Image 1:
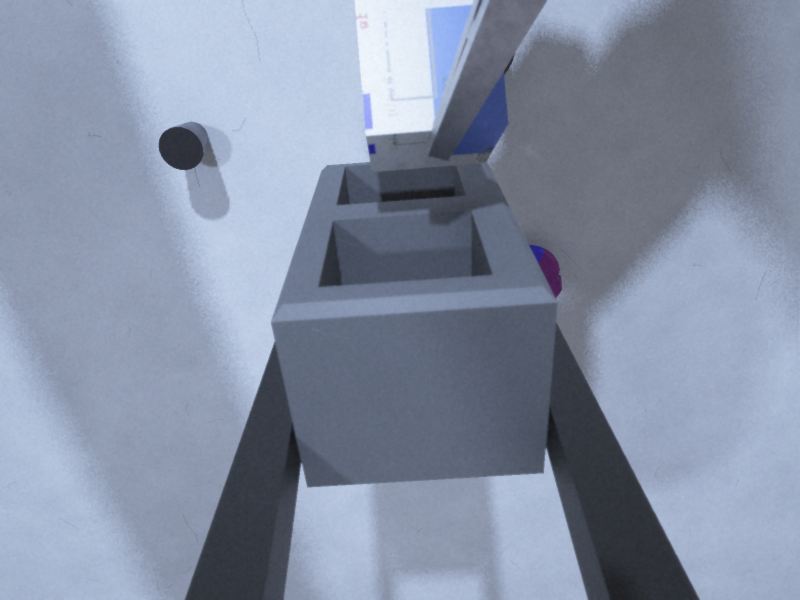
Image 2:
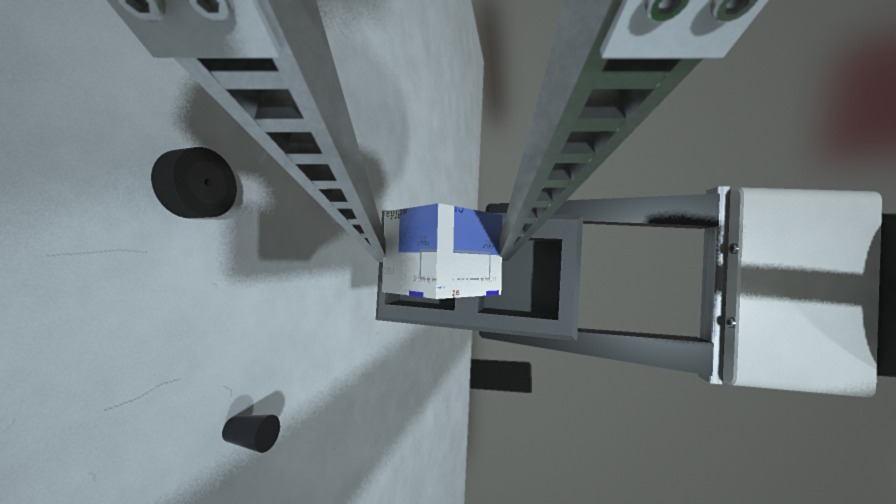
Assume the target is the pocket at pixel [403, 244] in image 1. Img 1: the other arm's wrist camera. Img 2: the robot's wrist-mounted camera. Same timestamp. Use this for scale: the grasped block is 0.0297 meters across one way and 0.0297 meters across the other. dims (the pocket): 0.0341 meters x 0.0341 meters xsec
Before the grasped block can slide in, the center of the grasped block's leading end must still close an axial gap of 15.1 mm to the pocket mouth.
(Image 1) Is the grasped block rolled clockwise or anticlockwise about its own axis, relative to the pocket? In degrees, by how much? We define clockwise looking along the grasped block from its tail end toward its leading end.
2° anticlockwise
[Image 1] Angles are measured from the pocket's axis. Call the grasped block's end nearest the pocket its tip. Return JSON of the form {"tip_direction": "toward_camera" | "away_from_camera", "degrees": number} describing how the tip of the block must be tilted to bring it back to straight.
{"tip_direction": "away_from_camera", "degrees": 32}
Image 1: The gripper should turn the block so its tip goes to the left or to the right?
So the tip goes to the left.
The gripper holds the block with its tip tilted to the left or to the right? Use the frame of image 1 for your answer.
The tip is tilted to the right.
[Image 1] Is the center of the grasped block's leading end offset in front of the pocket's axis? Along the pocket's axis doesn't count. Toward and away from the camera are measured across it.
no
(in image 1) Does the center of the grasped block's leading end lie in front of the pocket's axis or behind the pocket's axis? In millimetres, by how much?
18.2 mm behind
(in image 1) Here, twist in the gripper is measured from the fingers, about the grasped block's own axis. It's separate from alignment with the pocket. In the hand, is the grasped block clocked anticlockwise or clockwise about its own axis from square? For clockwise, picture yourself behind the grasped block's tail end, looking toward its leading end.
clockwise
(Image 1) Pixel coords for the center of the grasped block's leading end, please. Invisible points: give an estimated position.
[432, 150]
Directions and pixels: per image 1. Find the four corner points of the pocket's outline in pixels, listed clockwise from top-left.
[332, 220], [471, 210], [493, 275], [318, 287]
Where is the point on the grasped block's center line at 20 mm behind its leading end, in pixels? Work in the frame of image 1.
[425, 66]
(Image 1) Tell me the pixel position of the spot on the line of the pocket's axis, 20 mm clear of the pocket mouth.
[396, 154]
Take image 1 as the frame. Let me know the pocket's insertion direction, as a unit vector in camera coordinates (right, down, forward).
[0.07, 0.86, 0.51]
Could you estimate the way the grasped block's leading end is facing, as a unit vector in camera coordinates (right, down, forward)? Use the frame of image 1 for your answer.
[0.08, 1.00, -0.02]
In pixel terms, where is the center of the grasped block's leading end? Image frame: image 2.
[472, 254]
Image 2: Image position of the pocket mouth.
[518, 276]
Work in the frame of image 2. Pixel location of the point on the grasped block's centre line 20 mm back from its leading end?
[435, 252]
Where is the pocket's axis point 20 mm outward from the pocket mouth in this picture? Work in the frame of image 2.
[515, 278]
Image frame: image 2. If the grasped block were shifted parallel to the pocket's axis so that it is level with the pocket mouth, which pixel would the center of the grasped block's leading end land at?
[478, 255]
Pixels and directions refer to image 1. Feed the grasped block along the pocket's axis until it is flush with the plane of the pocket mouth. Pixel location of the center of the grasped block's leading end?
[435, 211]
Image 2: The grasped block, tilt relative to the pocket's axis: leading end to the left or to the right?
right
